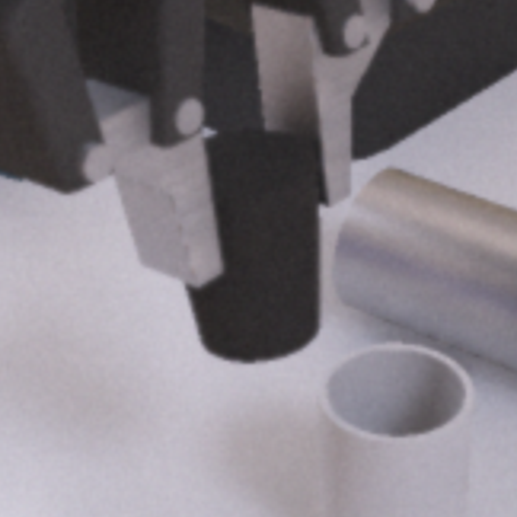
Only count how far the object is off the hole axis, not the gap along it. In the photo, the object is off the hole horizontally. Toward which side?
The left side
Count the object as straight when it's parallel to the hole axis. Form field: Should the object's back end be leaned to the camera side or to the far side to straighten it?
The back end should be leaned 6° to the camera side.
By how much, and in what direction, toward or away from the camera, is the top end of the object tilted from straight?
6° away from the camera
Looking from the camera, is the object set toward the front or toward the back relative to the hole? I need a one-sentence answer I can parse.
It is set toward the front.
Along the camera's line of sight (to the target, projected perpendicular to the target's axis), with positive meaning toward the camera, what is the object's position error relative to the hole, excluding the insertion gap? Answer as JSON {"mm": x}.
{"mm": 1}
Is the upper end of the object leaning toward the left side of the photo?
Yes
